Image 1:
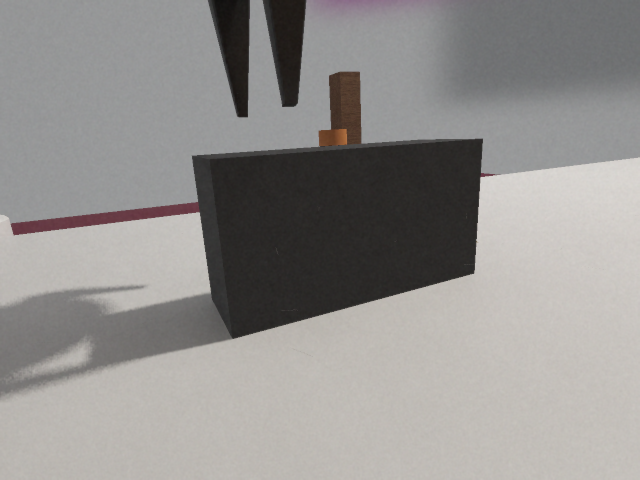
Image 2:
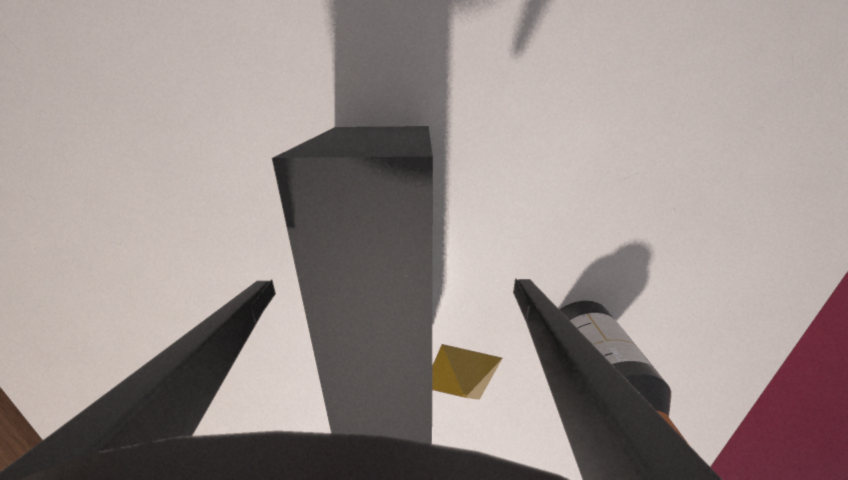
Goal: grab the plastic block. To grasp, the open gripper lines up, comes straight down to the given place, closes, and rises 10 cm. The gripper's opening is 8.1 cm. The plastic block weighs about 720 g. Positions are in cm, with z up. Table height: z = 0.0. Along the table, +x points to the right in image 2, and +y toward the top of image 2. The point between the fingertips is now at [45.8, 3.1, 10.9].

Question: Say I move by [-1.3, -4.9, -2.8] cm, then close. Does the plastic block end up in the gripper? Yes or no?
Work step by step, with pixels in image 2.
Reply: Open fingertips: [292, 337] and [459, 336]
Their height above the table: 8.1 cm
Way in: clear.
The fingers overlap it by 0.7 cm from their tips.
Width at the pads: 5.5 cm
Once gripped, the pads press on it head-on.
Weight: about 720 g
Center of mass: [382, 284], 0.5 cm horizontally from the middle of where it's gripped
The pads can hold that.
Answer: Yes
